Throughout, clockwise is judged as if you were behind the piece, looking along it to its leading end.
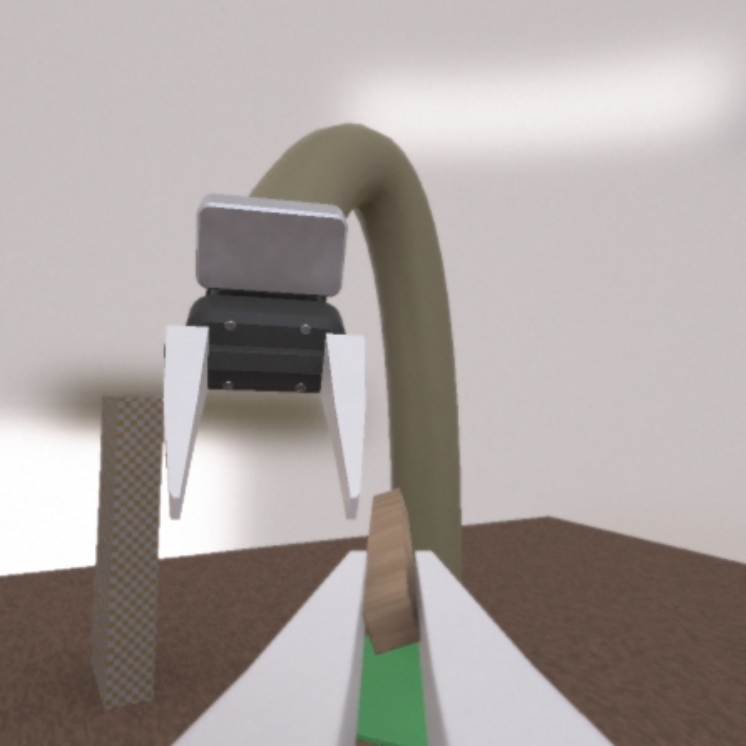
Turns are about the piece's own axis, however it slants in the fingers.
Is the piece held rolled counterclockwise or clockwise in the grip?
Counterclockwise
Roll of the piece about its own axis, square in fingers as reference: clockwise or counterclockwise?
Counterclockwise
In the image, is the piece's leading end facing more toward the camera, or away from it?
Away
